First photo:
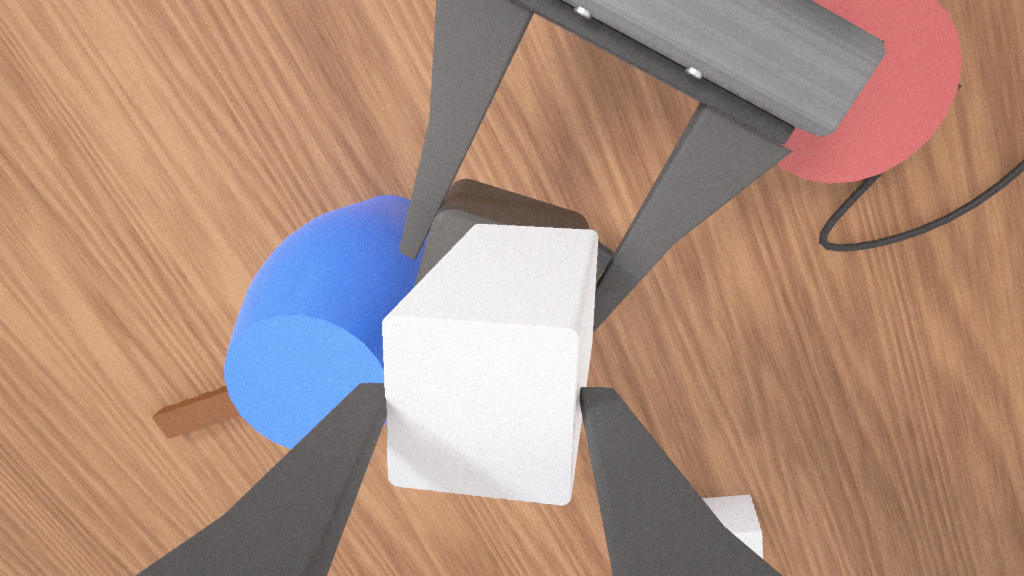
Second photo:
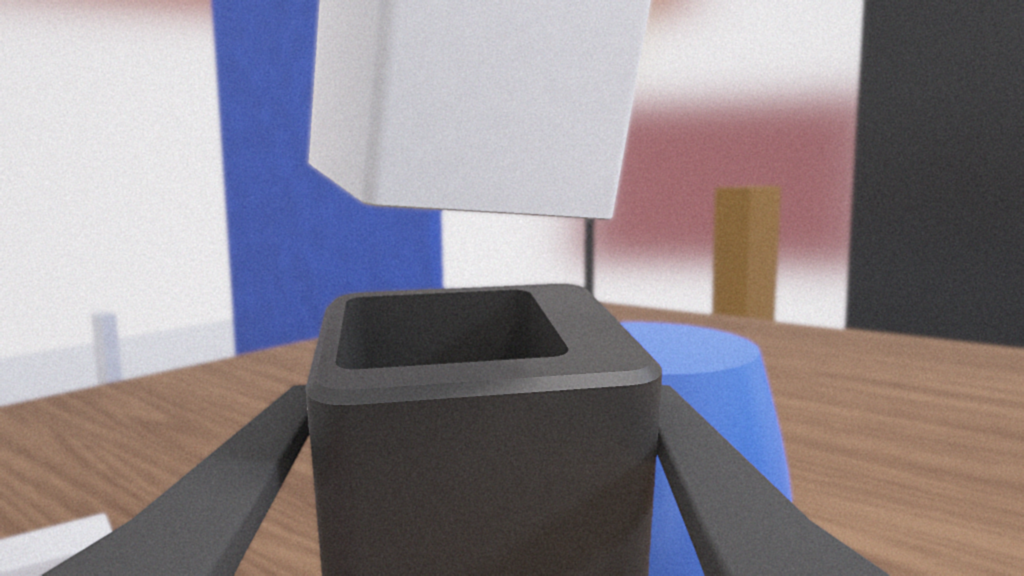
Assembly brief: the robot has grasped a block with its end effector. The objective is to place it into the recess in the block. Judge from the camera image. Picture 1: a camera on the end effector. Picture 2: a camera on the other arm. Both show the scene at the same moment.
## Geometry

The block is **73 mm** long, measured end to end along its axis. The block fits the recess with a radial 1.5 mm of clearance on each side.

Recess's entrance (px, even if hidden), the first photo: (511, 314)
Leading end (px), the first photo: (532, 287)
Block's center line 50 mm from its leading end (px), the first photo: (500, 361)
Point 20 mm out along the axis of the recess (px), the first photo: (510, 340)
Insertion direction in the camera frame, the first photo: [0.03, -0.33, 0.94]
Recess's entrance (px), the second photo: (446, 323)
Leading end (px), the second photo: (451, 190)
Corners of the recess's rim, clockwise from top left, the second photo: (346, 297), (528, 288), (573, 355), (334, 370)
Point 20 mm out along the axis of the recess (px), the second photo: (444, 211)
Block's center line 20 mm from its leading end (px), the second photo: (469, 40)
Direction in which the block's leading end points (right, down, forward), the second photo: [-0.14, 0.96, 0.25]
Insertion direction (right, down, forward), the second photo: [0.00, 0.96, 0.28]
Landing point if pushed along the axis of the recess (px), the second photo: (454, 367)
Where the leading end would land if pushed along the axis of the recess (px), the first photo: (532, 257)
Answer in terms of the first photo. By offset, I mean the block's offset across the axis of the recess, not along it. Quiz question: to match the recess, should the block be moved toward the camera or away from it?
Away from it
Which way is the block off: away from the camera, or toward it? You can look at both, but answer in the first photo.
toward
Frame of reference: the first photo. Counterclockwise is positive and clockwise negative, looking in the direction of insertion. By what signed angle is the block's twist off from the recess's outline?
+16°
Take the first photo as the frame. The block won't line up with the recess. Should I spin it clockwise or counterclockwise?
Spin it 16° clockwise.
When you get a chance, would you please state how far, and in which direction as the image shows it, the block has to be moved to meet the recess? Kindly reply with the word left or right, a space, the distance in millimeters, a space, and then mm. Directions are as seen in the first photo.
left 5.9 mm
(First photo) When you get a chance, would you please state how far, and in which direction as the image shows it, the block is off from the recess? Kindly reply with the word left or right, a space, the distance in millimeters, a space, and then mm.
right 5.9 mm
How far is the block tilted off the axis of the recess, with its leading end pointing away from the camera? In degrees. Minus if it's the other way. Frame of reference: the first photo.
2
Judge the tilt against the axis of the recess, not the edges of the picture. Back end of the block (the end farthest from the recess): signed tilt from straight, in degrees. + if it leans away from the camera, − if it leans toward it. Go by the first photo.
-2°
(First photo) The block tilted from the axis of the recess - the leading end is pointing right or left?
Right
